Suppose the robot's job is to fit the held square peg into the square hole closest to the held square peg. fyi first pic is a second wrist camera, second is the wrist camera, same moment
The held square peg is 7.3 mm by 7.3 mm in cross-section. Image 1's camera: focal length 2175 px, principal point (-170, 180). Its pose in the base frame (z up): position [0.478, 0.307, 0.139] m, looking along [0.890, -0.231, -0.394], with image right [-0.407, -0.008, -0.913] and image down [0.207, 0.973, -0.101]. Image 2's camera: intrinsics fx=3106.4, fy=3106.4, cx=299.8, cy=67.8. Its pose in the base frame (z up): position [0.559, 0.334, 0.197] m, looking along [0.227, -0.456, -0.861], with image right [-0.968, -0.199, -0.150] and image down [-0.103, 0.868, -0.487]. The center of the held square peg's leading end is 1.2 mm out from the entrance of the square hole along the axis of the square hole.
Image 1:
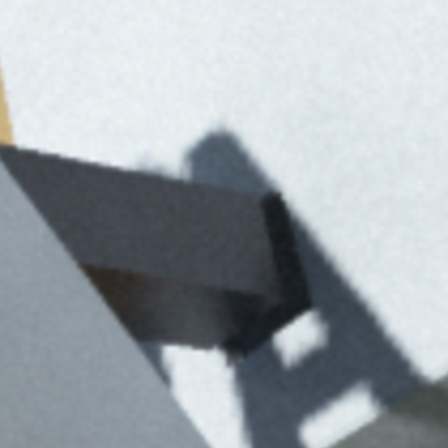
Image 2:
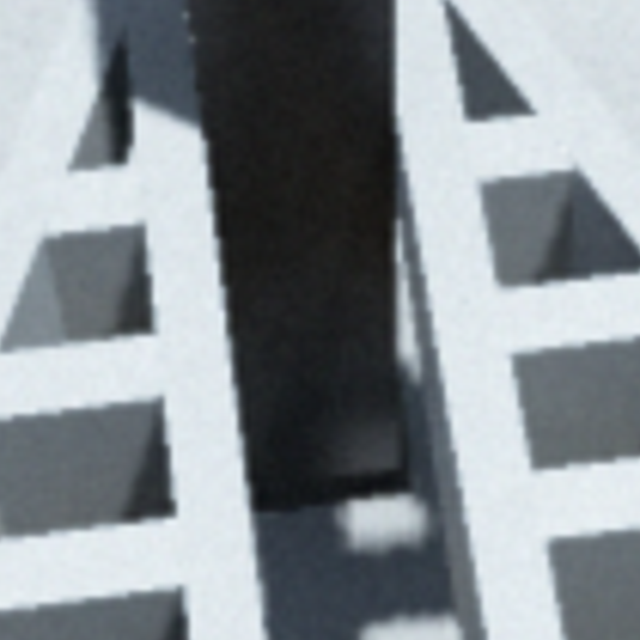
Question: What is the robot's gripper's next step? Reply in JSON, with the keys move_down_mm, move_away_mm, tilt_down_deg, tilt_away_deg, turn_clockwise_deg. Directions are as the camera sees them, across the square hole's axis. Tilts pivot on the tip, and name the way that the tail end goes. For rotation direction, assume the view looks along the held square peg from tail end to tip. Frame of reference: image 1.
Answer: {"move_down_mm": 0.1, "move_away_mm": -0.1, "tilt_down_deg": 0, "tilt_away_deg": 0, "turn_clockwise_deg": 0}
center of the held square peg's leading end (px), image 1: (236, 274)
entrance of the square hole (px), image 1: (251, 278)
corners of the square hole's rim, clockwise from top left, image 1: (196, 252), (278, 189), (310, 307), (224, 366)
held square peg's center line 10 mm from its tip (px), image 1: (109, 251)
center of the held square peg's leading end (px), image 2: (312, 408)
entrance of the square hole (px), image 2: (313, 421)
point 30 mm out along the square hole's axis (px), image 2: (291, 114)
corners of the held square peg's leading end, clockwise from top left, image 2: (227, 349), (378, 330), (399, 470), (244, 489)
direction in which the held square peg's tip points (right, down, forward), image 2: [0.03, 0.50, 0.86]
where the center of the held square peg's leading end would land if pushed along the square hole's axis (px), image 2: (313, 419)
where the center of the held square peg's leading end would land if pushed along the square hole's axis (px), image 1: (250, 277)

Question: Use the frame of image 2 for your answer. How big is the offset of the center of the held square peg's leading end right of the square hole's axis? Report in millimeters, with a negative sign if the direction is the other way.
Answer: 0.0
